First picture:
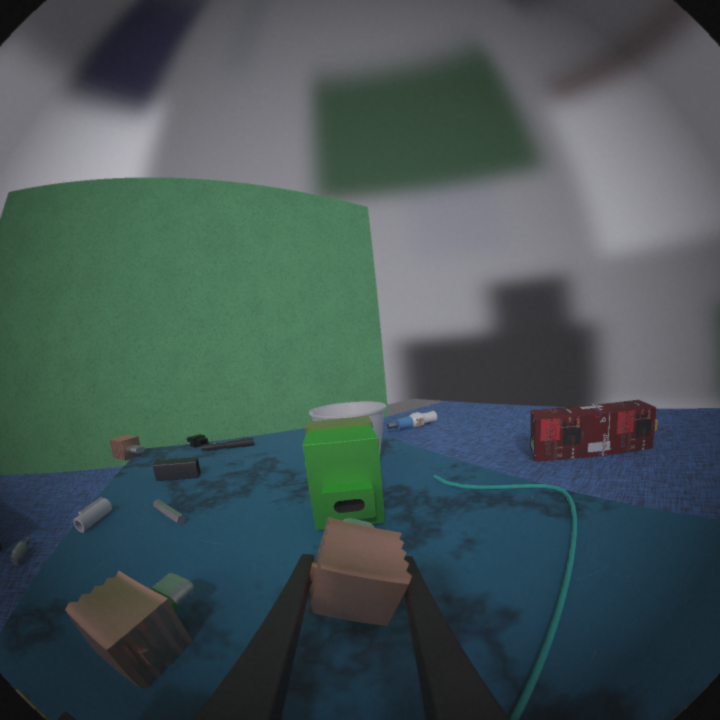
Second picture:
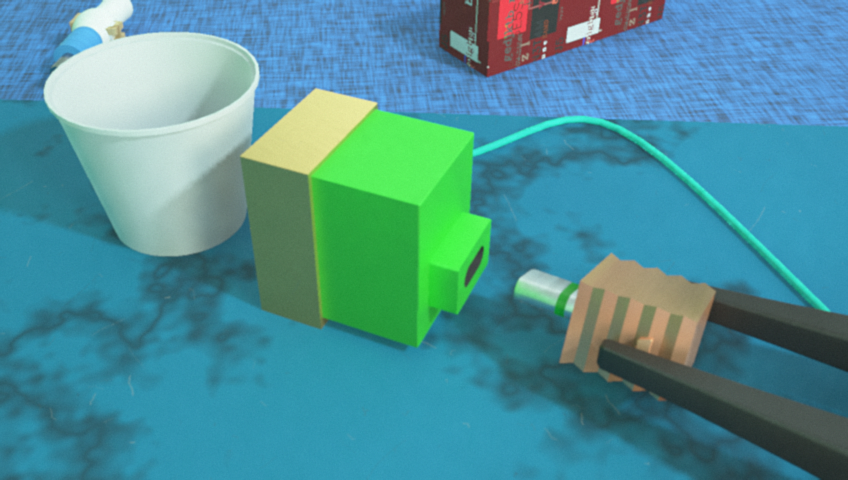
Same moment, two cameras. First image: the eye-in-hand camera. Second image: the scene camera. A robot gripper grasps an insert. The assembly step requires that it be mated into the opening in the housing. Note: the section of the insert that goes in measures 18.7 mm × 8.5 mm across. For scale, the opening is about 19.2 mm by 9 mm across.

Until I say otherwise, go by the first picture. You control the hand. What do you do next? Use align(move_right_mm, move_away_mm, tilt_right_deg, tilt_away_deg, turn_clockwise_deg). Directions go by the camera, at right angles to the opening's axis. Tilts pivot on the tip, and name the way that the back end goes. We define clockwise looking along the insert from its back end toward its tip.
align(-3.0, -4.5, 6, 1, -20)
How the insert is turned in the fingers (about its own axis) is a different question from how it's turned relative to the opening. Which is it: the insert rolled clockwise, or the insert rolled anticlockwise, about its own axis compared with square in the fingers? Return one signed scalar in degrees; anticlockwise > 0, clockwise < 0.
-14
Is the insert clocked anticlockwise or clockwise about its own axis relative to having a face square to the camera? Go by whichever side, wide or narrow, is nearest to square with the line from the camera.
clockwise
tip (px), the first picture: [357, 525]
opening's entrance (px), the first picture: [349, 506]
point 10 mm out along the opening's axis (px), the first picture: [350, 513]
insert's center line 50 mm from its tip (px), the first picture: [356, 584]
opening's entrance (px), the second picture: [474, 266]
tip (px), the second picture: [523, 283]
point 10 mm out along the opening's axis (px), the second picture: [501, 274]
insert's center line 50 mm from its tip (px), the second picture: [663, 332]
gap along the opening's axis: 17.5 mm
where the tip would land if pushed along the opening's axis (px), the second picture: [476, 270]
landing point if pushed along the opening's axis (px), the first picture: [355, 511]
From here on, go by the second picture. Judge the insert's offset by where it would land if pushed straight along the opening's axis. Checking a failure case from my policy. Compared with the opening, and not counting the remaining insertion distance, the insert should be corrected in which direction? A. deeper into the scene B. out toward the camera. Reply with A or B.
B
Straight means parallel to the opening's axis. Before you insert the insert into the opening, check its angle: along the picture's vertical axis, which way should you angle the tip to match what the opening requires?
Down
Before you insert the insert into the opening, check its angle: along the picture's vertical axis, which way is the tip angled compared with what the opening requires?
Up
